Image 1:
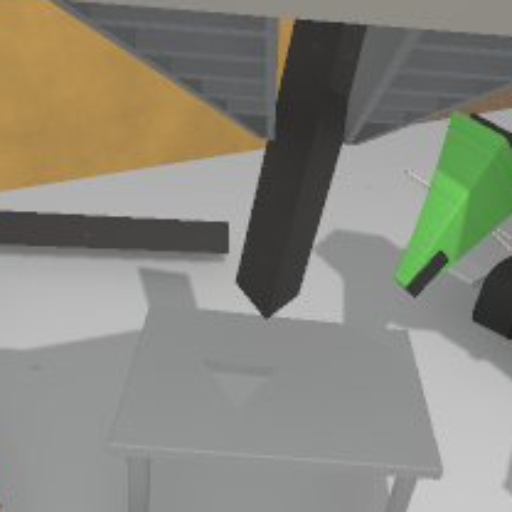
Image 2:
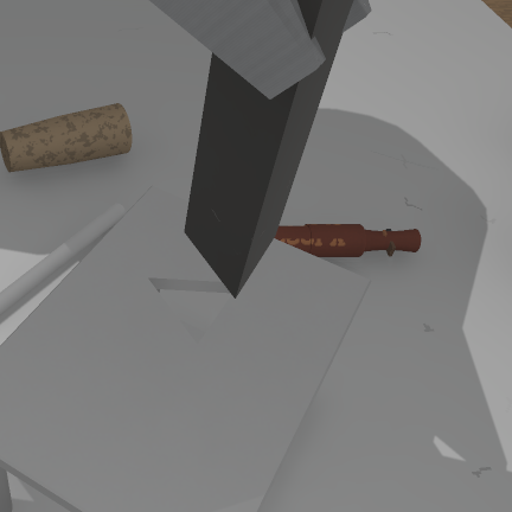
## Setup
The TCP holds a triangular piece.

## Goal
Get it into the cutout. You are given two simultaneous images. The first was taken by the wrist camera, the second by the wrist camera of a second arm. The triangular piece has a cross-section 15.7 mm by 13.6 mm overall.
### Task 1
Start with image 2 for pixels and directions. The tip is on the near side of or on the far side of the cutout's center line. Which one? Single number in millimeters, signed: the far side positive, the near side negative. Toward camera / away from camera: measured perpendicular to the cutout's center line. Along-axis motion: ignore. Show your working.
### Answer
Image 2: tip at [231, 254], cutout at [194, 300]
Image 1: tip at [266, 298], cutout at [239, 378]
Let g be the gap along the axis, d the offset away from image 2's camera, and s the offset to the right in image 2
s ≈ 4.6 mm
In image 2 it looks 8.8 mm out along the axis: 0.66 g + 0.75 d - 0.02 s = 8.8
In image 1 it looks 19.3 mm out along the axis: 0.76 g - 0.2 d + 0.62 s = 19.3
Solving: g = 20.1 mm, d = -5.8 mm
Answer: -5.8

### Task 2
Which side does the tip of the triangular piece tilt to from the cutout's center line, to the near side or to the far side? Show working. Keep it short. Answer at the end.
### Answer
Tip at [231, 254]
20 mm back along its center line: [254, 167]
If it were straight, that would be at [255, 157]
The difference has a component of 9.1 px to the near side
At about 4.16 px/mm, that's 9.1 / 4.16 = 2.2 mm
Its top leans asin(2.2 / 20) = 6° that way, so its tip points to the far side
Answer: Far side

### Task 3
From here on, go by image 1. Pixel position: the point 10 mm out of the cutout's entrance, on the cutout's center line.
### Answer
[242, 346]

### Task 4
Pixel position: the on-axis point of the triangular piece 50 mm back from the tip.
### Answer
[321, 90]

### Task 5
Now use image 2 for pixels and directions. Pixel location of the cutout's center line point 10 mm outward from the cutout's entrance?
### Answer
[202, 265]

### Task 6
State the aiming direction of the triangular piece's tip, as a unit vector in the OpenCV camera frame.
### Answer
[-0.03, 0.59, 0.81]

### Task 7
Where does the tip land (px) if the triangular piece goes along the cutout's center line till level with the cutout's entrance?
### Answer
[212, 328]

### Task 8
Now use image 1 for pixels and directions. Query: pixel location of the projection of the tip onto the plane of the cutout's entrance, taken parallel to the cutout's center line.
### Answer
[258, 364]
